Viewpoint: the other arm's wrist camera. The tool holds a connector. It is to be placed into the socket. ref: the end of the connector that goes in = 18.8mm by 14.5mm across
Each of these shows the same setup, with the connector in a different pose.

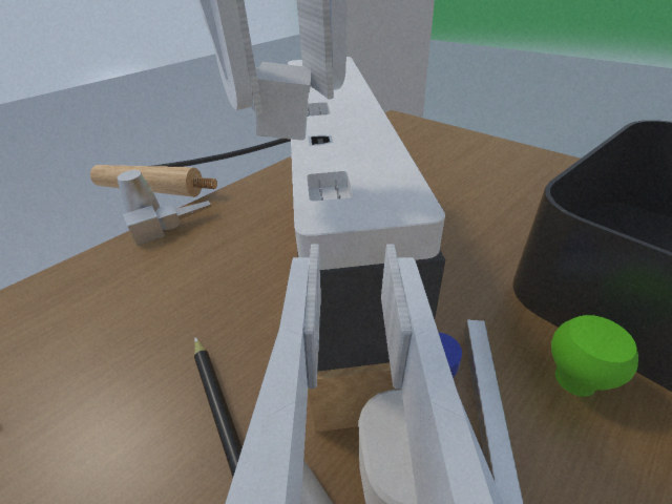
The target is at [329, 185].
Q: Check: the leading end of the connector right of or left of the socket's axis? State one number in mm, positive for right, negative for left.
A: -13

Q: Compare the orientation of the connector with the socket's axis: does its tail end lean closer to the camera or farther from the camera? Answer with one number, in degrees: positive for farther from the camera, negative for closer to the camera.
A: 1

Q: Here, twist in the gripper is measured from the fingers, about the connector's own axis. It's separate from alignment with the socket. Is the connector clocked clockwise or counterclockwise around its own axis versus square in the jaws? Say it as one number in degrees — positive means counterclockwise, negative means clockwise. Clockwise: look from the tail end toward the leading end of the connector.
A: -23

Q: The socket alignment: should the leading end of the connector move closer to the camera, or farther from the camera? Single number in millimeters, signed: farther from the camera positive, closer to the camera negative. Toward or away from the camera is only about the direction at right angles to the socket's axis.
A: 1

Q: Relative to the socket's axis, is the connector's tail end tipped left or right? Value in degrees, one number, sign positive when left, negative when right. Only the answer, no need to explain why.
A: -9

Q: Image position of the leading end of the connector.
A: [282, 127]

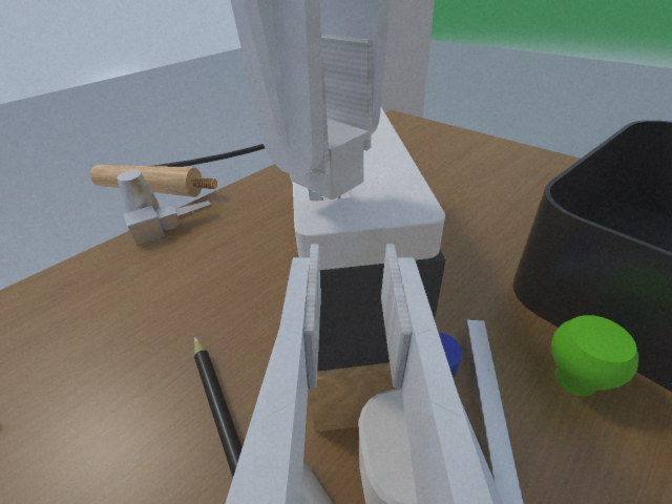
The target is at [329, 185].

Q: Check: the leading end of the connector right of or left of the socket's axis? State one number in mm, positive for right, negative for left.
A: -1

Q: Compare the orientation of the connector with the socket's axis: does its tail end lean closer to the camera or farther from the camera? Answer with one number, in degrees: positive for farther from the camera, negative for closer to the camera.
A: 0

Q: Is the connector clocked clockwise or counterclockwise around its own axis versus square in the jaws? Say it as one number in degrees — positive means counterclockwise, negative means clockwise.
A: -4

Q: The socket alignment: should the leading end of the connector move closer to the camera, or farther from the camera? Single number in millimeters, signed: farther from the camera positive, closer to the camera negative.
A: 14

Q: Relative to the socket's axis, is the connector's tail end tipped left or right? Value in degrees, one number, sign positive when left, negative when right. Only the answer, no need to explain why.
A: 0

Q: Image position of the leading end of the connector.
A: [326, 181]

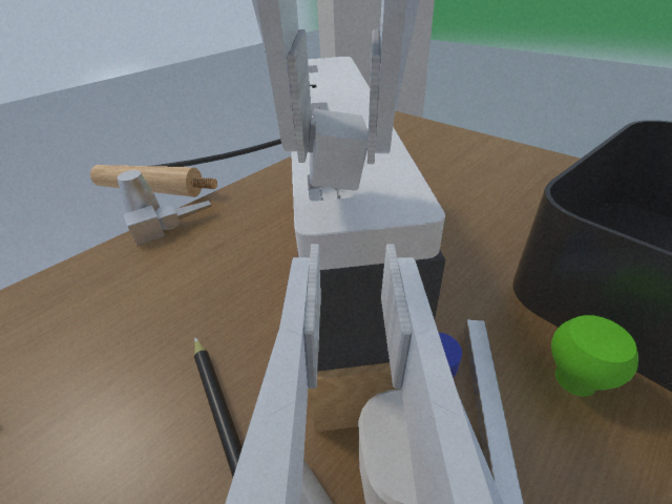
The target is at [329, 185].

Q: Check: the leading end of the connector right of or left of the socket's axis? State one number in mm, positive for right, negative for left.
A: 1

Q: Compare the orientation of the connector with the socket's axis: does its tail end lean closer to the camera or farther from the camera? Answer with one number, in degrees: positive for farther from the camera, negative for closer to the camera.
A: 1

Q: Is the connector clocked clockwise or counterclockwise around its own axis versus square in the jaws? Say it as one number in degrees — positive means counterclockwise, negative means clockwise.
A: 9

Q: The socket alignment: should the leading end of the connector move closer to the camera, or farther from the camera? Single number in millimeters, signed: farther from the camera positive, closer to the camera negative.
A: 11

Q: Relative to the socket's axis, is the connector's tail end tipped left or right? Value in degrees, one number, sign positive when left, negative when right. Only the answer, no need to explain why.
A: -12

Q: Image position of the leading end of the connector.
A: [332, 173]

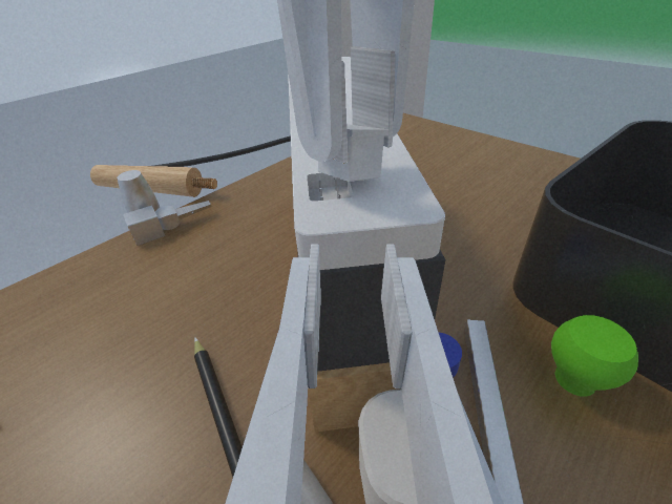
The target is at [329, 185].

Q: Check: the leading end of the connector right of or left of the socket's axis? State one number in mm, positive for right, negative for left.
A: 7

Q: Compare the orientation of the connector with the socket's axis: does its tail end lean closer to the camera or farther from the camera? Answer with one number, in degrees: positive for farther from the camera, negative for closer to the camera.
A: 17

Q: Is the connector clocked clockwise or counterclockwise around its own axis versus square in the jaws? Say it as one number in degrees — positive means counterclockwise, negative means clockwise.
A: -1

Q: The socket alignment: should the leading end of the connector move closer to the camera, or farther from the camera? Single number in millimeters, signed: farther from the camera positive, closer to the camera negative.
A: 0

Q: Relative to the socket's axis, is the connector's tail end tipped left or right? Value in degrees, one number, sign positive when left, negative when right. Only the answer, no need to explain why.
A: -5

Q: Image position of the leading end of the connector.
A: [348, 174]
